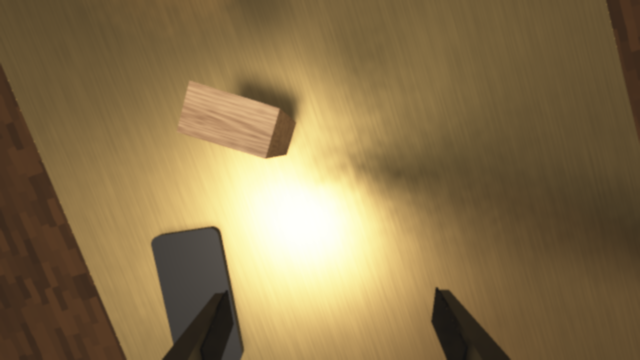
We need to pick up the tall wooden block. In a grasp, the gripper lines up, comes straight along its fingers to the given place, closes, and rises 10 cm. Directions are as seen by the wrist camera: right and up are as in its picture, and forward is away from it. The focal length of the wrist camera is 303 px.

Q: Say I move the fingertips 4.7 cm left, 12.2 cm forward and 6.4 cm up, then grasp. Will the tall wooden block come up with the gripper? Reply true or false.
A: false

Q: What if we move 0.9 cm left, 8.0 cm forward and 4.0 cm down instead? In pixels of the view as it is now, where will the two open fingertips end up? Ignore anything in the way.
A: [254, 317] and [368, 315]
